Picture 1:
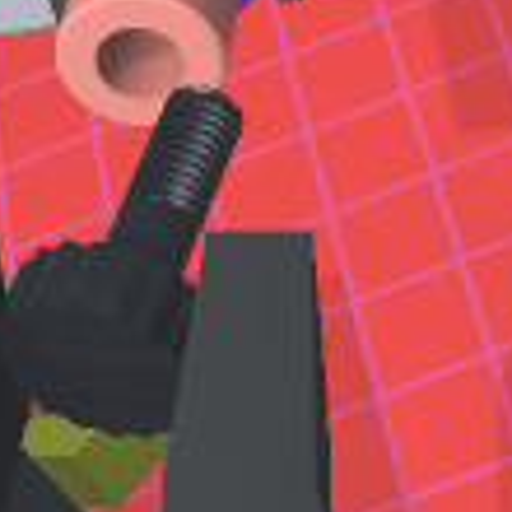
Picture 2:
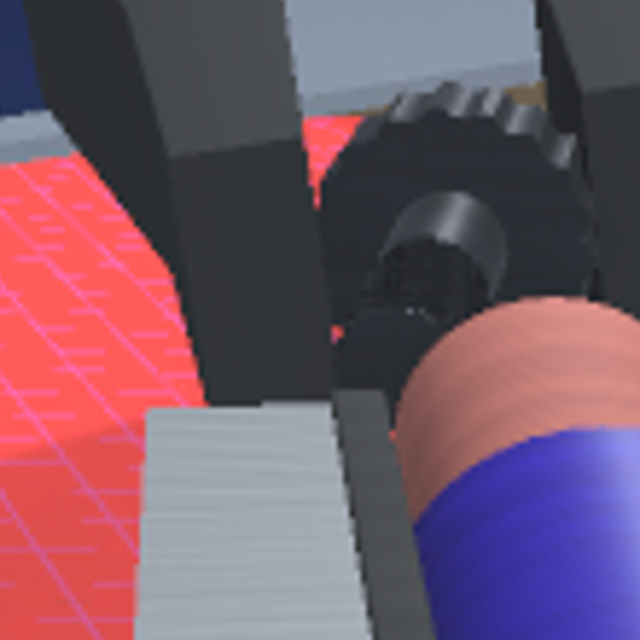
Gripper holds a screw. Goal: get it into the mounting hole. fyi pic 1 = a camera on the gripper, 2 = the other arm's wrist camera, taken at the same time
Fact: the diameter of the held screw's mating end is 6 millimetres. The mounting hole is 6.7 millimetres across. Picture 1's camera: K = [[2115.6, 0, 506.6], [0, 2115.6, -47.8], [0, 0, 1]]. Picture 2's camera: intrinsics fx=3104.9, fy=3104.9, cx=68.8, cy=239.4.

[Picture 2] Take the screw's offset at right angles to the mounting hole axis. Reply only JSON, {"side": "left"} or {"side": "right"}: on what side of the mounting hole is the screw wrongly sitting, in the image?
{"side": "left"}

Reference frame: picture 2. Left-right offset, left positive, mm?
5.7 mm

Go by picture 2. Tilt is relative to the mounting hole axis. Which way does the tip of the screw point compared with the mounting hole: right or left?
Left

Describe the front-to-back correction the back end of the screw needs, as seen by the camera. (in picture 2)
Leaning toward the camera

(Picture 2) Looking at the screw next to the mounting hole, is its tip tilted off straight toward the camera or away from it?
Its tip is tilted off toward the camera.
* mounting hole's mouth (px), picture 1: (140, 63)
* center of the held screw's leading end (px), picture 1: (206, 110)
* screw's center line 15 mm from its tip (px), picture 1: (135, 276)
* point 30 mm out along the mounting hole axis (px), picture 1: (69, 359)
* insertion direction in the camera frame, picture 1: [0.01, -0.57, 0.82]
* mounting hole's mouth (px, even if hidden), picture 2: (543, 427)
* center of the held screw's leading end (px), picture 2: (396, 370)
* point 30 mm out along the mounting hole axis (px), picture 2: (467, 143)
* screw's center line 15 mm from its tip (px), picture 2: (441, 265)
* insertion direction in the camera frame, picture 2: [-0.01, 0.43, -0.90]
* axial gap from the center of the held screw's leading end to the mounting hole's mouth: 6.1 mm
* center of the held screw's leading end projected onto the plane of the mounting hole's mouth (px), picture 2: (408, 437)
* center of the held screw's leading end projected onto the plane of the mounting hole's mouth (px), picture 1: (216, 58)

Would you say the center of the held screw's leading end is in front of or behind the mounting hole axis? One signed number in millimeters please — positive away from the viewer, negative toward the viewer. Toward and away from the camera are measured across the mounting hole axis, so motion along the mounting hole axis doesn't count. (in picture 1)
-1.9
